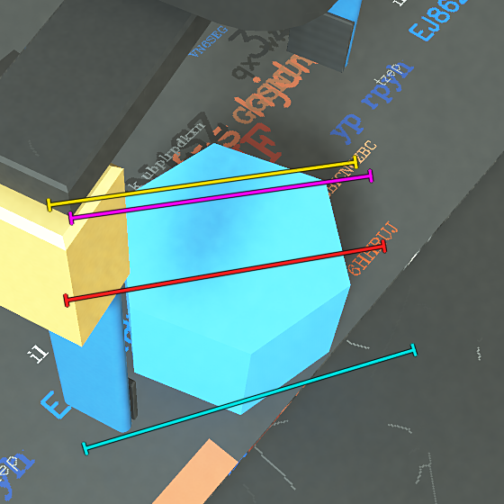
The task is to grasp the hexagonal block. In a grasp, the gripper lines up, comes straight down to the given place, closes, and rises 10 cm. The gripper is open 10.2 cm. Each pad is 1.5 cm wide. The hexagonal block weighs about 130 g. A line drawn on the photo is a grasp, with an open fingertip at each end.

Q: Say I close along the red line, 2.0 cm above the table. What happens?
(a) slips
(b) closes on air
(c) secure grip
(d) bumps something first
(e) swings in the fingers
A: c
